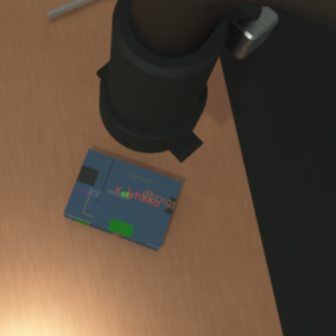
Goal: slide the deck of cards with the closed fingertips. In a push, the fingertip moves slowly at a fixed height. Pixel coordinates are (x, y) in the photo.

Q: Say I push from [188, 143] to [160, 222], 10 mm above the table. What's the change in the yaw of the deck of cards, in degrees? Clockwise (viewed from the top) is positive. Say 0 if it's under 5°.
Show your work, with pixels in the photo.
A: In the photo, it goes mostly down.
The center of mass is at [122, 199].
The push's line passes right of the center of mass.
Pushing down, right of the center of mass, turns it clockwise.
Answer: 37
